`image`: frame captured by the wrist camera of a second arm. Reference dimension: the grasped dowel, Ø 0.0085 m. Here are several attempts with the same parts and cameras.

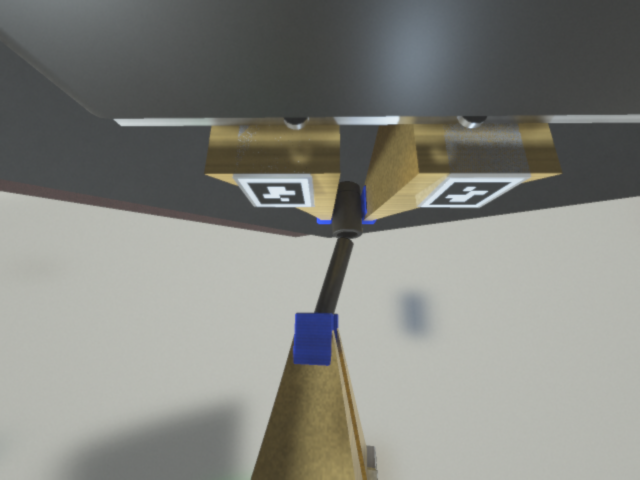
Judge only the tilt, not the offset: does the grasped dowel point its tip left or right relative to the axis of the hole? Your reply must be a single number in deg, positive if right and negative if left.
16.3

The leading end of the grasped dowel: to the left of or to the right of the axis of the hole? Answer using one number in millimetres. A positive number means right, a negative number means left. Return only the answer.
-0.8

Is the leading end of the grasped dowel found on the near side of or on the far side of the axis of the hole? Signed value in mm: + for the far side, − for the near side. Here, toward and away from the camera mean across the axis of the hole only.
1.6

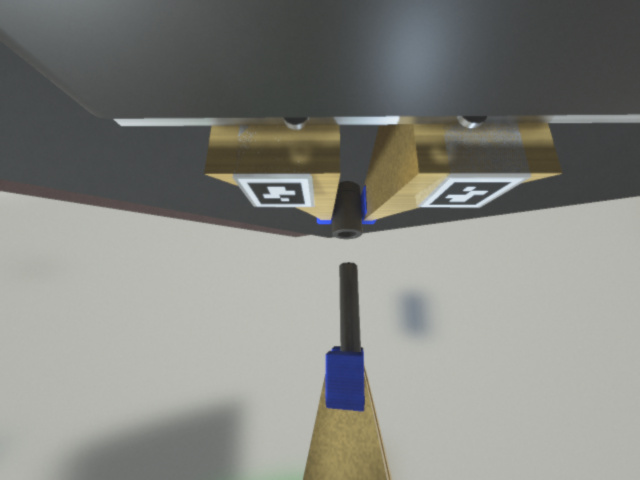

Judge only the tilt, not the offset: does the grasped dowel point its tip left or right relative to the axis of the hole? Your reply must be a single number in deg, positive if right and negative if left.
0.0

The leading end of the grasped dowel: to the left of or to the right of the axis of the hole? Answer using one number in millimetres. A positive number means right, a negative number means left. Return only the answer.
0.0

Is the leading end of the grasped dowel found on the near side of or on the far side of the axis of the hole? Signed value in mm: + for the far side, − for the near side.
0.0

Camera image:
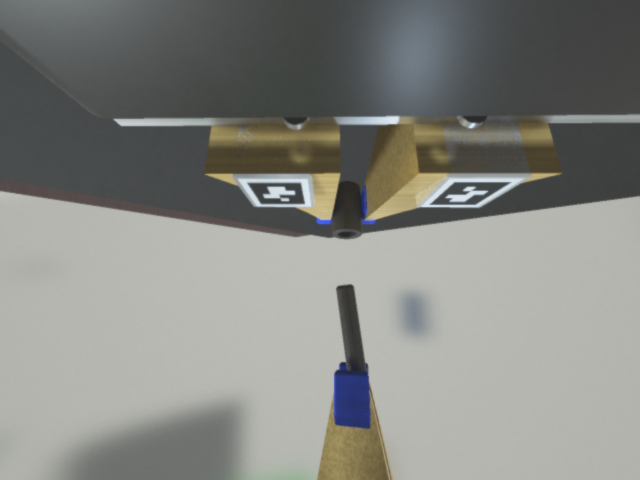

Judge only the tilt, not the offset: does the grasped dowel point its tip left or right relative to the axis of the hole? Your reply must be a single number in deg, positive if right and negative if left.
-6.8

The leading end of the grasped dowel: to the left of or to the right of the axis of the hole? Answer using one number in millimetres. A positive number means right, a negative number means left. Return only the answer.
-1.9

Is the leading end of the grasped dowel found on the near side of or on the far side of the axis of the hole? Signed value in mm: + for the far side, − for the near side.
3.2

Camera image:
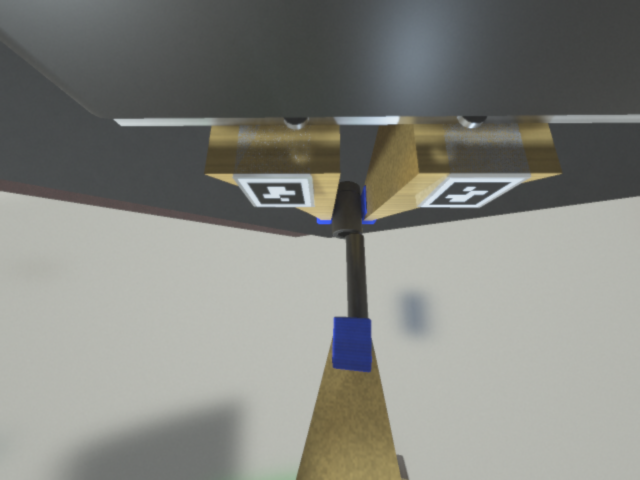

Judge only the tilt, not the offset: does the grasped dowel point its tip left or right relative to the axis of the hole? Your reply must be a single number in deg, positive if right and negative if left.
0.0

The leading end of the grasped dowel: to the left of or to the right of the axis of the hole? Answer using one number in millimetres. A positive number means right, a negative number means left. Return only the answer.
3.5

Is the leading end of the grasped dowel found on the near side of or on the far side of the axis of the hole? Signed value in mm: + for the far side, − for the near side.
-3.8

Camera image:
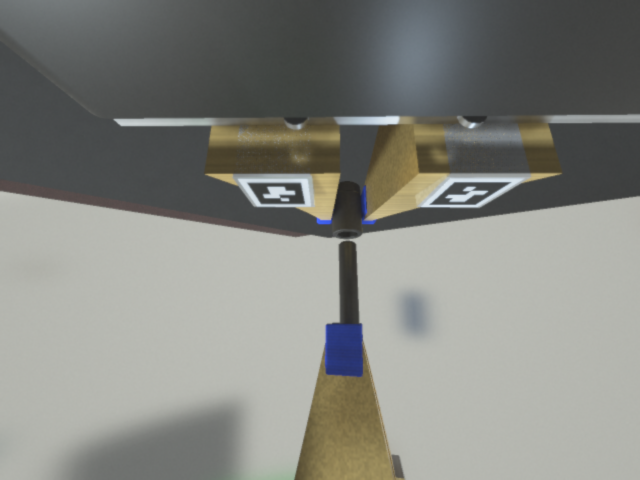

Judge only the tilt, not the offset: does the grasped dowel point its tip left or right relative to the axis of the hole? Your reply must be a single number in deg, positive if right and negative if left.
0.0

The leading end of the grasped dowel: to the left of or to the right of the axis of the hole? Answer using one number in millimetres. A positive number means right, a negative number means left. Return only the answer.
-0.1

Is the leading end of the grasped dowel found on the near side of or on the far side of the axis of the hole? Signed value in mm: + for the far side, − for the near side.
-0.1

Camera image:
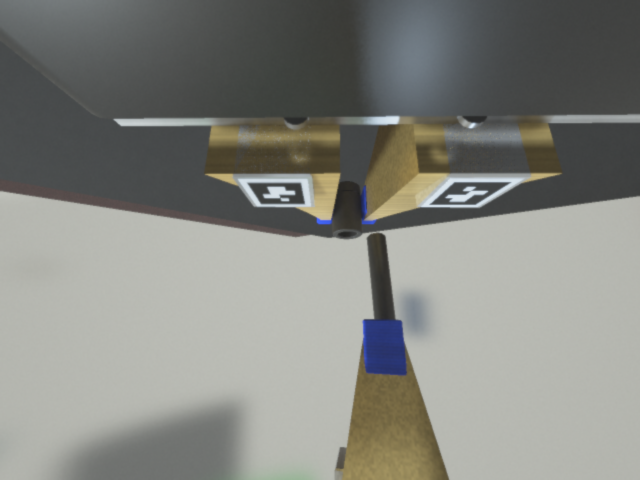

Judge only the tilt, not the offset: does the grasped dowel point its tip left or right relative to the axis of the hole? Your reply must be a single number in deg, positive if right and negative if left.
-1.8

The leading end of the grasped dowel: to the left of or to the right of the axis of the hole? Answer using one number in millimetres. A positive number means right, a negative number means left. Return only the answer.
13.2

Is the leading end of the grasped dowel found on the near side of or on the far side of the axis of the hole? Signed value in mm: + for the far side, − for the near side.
-3.3

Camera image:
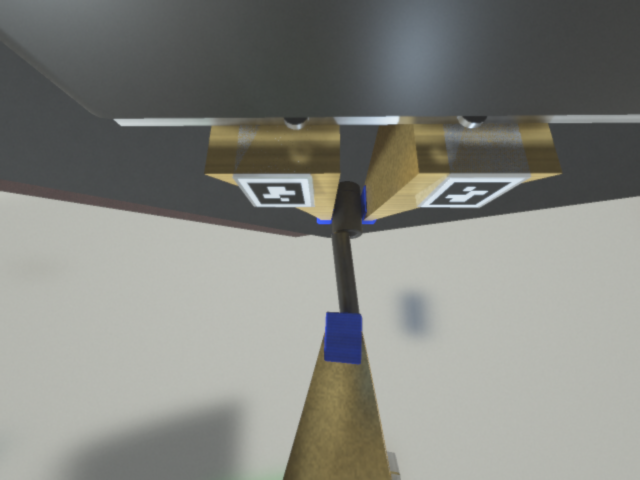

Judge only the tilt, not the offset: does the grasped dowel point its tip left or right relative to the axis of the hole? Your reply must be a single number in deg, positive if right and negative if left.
-5.6

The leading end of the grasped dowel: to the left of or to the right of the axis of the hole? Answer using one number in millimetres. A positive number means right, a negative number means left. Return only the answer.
-3.5

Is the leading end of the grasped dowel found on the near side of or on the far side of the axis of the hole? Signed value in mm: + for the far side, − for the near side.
-5.4

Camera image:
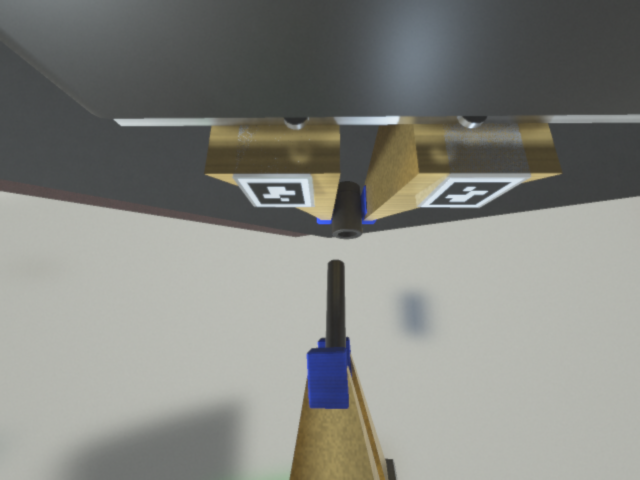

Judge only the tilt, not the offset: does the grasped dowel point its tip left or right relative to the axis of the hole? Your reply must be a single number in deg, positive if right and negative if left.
0.5

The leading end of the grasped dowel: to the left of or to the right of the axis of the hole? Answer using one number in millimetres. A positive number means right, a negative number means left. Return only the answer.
-5.8

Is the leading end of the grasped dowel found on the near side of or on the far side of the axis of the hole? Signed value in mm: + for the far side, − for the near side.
5.9
